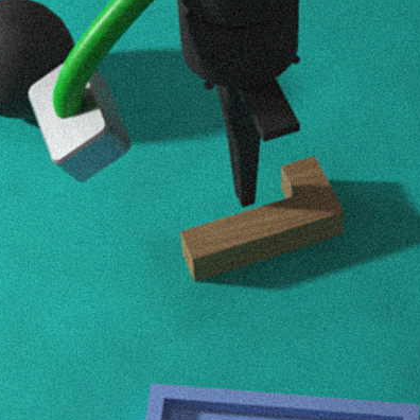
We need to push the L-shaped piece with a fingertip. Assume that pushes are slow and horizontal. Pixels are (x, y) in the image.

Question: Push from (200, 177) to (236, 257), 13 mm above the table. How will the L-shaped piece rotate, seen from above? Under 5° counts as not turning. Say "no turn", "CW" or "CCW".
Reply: CCW

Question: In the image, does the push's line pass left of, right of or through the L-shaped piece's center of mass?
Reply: Left of it
